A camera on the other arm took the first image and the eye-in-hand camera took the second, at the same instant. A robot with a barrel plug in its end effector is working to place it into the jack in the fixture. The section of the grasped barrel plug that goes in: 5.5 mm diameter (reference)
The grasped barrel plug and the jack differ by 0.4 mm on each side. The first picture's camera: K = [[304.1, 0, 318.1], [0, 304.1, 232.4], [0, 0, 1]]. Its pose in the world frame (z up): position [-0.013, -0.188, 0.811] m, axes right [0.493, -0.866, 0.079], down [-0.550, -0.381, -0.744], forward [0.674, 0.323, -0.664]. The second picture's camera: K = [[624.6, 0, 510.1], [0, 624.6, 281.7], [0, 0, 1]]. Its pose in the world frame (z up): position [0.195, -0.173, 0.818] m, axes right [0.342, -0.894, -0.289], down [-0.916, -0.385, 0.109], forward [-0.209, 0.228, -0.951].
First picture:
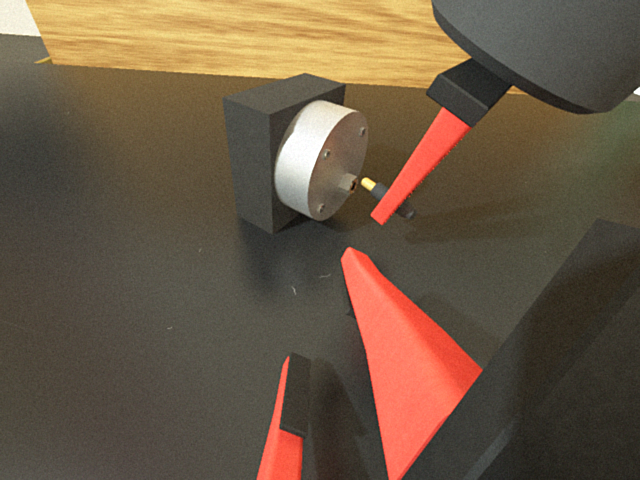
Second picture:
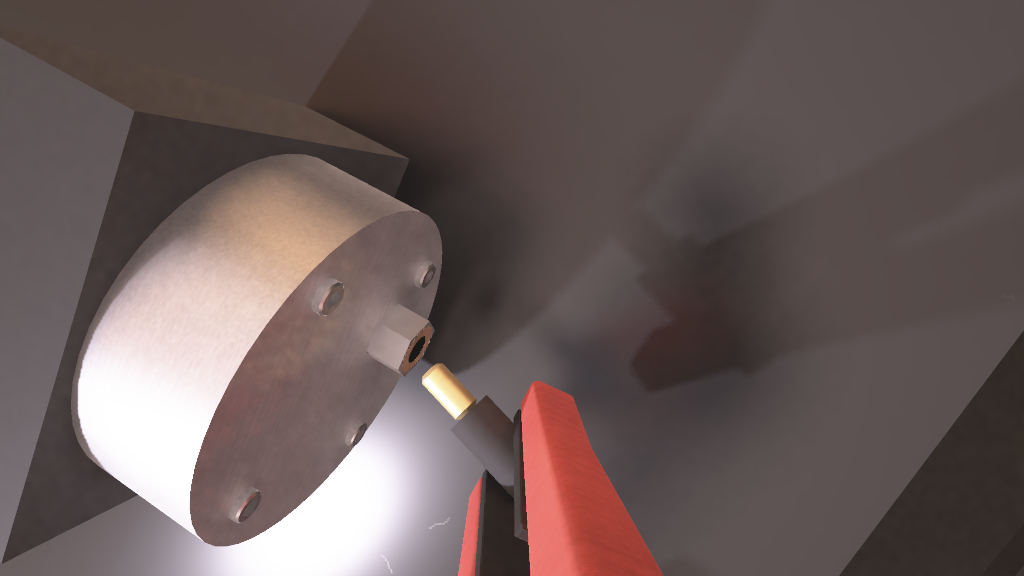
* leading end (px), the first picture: (363, 181)
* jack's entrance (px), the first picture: (353, 186)
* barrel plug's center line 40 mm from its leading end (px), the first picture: (412, 214)
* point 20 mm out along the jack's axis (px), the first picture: (380, 198)
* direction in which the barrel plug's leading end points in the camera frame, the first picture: [-0.61, -0.57, 0.56]
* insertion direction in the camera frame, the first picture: [-0.82, -0.42, 0.38]
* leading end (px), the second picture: (429, 370)
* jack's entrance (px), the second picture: (417, 349)
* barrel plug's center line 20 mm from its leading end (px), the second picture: (501, 447)
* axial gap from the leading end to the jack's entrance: 6 mm
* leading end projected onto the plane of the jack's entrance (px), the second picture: (403, 354)
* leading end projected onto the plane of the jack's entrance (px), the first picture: (355, 177)

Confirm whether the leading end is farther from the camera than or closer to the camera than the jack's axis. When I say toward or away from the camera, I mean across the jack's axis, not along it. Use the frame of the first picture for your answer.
closer

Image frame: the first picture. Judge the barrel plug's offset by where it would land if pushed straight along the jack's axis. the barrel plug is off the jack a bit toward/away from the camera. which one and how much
toward, 3 mm

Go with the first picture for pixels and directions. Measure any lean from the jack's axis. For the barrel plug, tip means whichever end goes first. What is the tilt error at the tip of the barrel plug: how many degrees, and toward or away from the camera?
15° away from the camera

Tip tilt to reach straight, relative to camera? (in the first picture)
15° toward the camera.

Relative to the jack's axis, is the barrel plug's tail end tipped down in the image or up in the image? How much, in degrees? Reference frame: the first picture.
down, 10°

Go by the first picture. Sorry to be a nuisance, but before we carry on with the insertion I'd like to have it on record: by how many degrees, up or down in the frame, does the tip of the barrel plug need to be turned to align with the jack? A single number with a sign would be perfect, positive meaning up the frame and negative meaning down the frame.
-10°

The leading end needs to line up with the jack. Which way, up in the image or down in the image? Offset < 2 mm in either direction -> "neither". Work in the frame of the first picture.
down

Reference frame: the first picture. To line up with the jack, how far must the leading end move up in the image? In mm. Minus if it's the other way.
-6
